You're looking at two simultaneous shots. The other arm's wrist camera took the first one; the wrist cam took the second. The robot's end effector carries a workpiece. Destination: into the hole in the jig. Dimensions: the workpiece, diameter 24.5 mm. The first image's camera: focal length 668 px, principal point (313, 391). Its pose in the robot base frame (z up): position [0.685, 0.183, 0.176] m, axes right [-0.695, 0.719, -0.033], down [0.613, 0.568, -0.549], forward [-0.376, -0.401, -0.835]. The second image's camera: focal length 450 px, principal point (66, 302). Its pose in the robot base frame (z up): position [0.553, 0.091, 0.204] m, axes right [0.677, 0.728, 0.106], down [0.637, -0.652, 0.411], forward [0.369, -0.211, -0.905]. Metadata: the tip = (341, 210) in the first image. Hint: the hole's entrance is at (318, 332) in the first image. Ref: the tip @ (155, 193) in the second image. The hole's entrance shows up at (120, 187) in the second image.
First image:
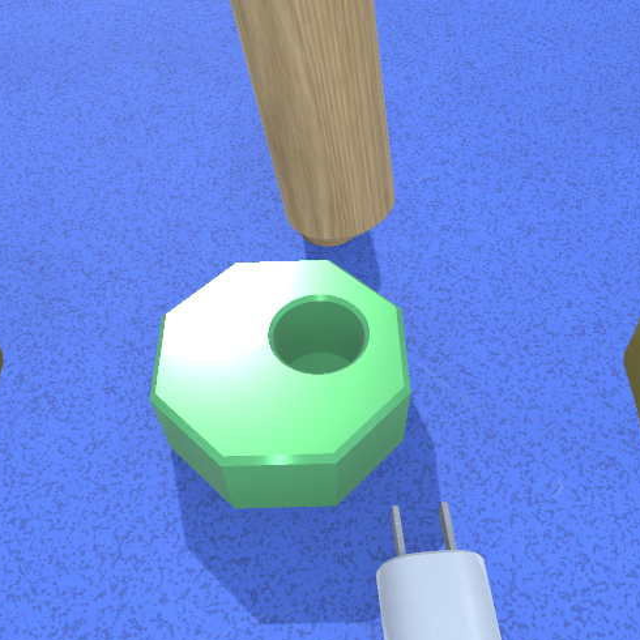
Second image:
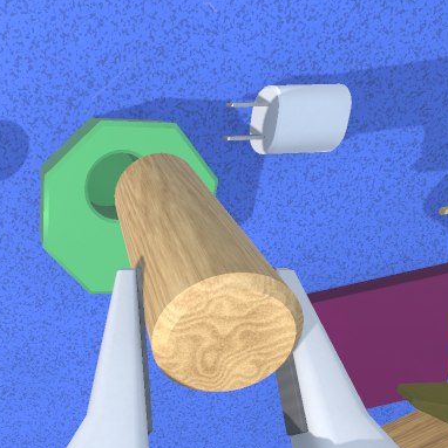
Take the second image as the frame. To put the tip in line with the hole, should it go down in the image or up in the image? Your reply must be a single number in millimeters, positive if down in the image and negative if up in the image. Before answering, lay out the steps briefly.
Tip at (155, 193), hole at (120, 187)
Gap along the axis ≈ 44.1 mm
Pushed straight in, it lands at (122, 171)
Its miss has a component of 16.3 px up in the image
Scale that way ≈ 2.64 px/mm
Offset = 16.3 / 2.64 = 6.2 mm
Answer: 6.2

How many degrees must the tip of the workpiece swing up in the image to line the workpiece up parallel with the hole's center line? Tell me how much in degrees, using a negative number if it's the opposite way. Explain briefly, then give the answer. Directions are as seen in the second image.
Tip at (155, 193)
50 mm back along its center line: (195, 275)
If it were straight, that would be at (227, 241)
The difference has a component of 35.1 px down in the image
At about 4.8 px/mm, that's 35.1 / 4.8 = 7.3 mm
Its tail end leans asin(7.3 / 50) = 8° that way, so its tip points up in the image
Answer: -8

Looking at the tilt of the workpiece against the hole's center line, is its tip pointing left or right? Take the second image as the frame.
right
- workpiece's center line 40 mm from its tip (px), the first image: (307, 26)
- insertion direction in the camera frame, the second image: [-0.11, -0.41, 0.91]
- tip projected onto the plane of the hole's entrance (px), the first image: (340, 332)

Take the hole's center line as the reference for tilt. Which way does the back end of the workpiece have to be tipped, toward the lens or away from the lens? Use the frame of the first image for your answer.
Toward the lens

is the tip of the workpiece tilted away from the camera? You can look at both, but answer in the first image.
no

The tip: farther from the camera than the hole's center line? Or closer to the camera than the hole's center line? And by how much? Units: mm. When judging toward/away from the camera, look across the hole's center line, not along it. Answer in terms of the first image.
closer, 0.2 mm
